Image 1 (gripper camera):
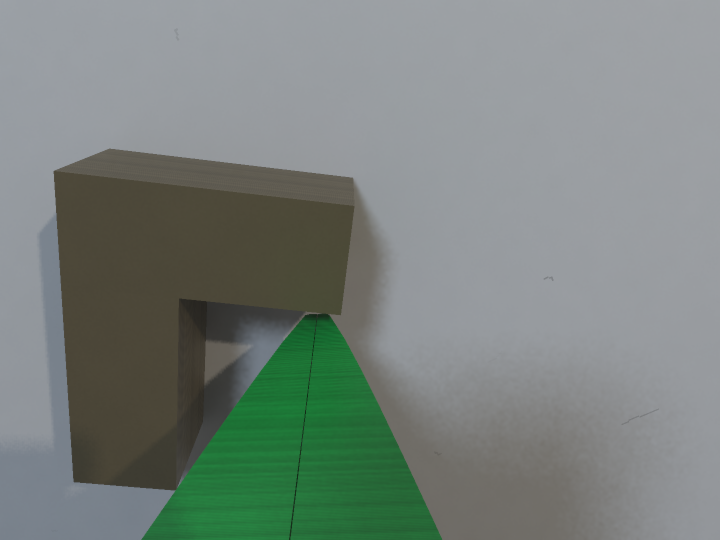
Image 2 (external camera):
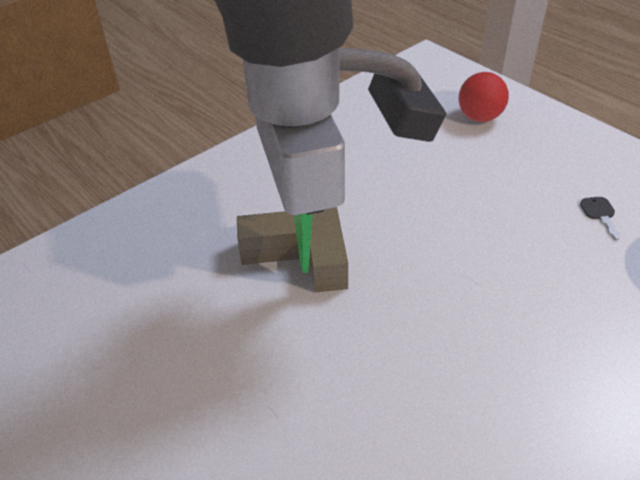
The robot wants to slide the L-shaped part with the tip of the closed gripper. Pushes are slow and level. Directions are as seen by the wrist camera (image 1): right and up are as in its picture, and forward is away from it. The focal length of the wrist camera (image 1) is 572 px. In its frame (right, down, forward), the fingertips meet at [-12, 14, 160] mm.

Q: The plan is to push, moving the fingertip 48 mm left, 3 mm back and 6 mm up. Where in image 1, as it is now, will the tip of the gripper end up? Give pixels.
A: [141, 300]

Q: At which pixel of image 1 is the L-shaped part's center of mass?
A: [182, 294]

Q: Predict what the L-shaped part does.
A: It slides along with almost no turn.

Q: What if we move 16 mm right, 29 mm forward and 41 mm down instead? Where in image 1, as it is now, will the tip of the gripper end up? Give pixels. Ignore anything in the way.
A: [372, 436]

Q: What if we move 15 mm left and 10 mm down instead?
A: [264, 355]

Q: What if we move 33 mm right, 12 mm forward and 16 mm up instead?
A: [429, 262]
